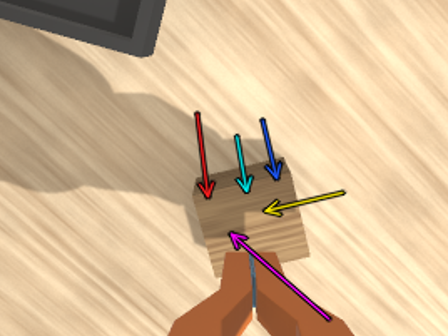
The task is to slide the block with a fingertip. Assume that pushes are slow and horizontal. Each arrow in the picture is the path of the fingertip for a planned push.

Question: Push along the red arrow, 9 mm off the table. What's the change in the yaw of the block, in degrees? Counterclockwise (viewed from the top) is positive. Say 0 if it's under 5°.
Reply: 18
